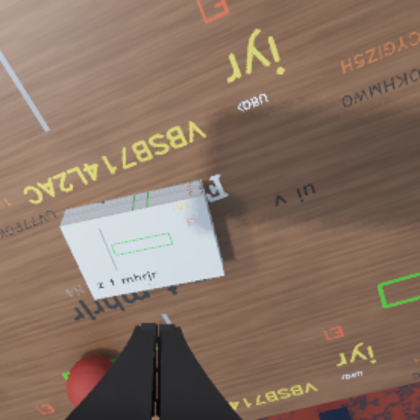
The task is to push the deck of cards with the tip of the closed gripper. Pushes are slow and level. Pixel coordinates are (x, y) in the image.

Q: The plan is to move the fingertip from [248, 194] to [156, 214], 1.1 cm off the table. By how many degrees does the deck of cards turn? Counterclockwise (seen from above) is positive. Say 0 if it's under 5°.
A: 21
